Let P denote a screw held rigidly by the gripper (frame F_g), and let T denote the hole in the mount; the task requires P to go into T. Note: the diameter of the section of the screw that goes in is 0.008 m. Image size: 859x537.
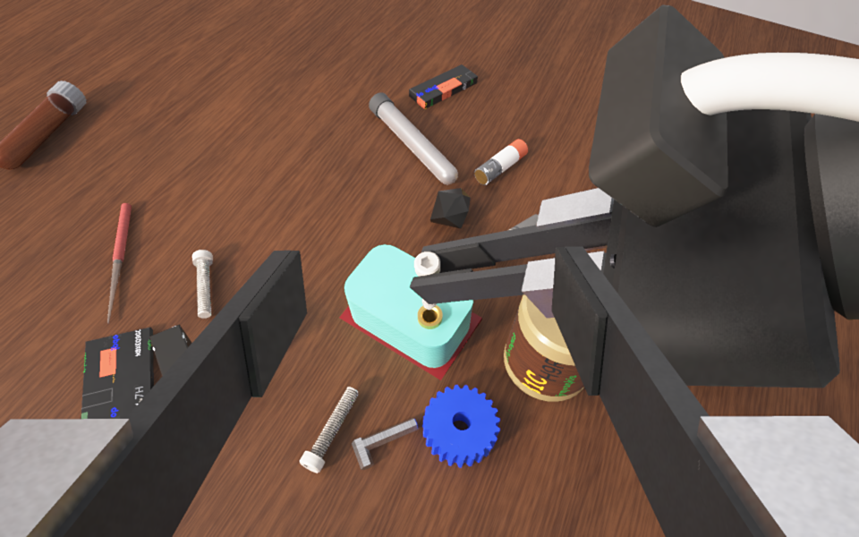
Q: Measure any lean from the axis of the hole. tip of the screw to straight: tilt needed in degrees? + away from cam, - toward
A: -3°
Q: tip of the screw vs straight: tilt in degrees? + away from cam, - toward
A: +3°
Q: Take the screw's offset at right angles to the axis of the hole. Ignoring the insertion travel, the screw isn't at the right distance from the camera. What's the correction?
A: Bring it closer to the camera.
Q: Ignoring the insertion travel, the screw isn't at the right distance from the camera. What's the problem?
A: It's too far from the camera.
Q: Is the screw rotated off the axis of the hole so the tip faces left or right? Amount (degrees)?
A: 1 degree right
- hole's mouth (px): (429, 314)
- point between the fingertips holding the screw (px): (425, 275)
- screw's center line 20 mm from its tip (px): (428, 287)
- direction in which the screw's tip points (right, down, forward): [0.02, 0.46, 0.89]
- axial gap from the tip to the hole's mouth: 9 mm
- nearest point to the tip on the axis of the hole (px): (429, 308)
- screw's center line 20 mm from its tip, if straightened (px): (429, 286)
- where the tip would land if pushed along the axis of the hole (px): (429, 310)
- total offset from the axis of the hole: 3 mm
